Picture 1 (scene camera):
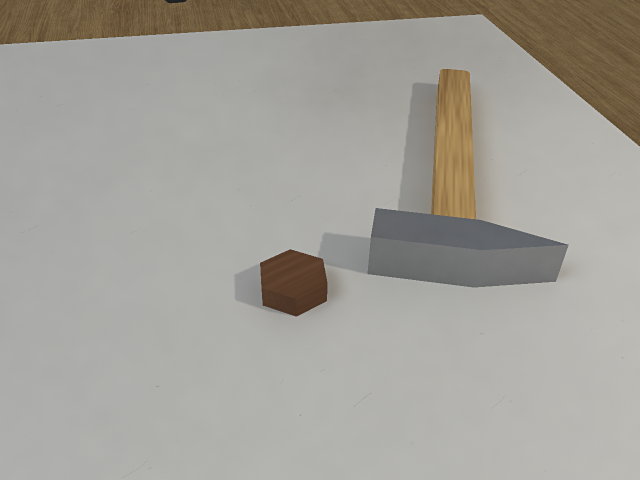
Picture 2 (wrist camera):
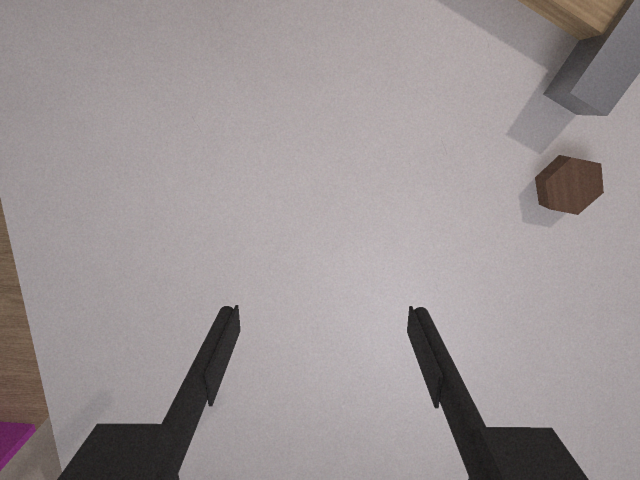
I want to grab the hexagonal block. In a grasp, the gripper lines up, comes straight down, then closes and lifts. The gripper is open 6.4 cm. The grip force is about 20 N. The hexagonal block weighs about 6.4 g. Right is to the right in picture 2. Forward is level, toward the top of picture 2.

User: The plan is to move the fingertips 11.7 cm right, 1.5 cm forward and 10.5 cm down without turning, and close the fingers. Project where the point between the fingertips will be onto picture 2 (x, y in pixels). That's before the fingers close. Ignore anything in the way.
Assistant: (508, 207)

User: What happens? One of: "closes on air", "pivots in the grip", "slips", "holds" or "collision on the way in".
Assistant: collision on the way in
